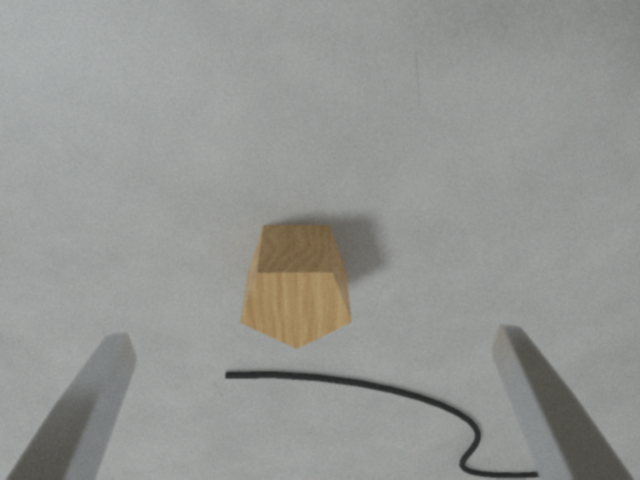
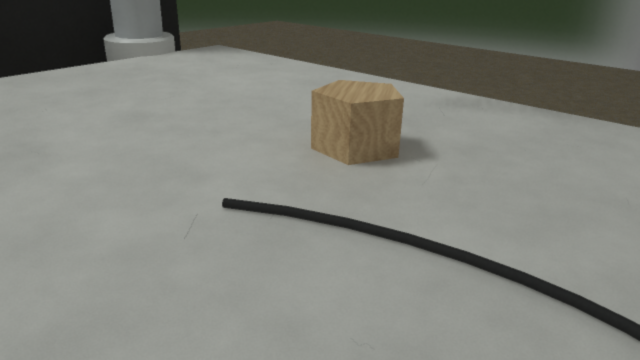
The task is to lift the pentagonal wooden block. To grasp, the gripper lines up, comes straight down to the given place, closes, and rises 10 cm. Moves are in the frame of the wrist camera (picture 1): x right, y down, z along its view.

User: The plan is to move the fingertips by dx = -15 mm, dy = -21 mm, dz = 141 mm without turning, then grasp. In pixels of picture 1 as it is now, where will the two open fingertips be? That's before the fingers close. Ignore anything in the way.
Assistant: [211, 243] and [365, 240]

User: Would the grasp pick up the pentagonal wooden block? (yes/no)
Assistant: no

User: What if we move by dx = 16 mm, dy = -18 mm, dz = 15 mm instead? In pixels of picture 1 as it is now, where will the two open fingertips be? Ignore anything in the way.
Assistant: [220, 259] and [537, 253]

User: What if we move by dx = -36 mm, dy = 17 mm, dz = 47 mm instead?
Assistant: [78, 364] and [329, 358]
